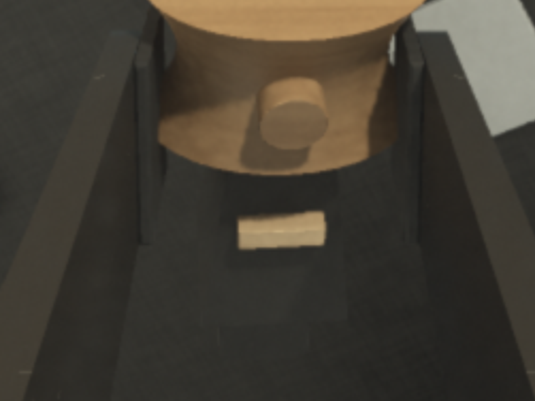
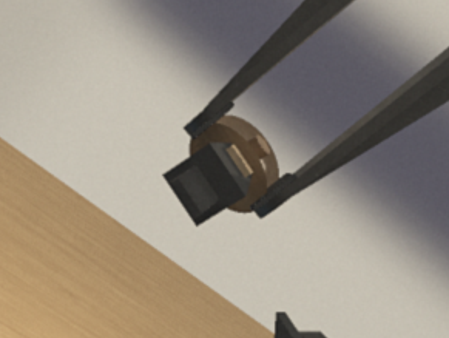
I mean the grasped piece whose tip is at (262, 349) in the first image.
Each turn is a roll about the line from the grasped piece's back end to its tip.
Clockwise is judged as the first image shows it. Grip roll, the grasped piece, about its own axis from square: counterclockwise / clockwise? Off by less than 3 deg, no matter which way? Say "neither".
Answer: Counterclockwise
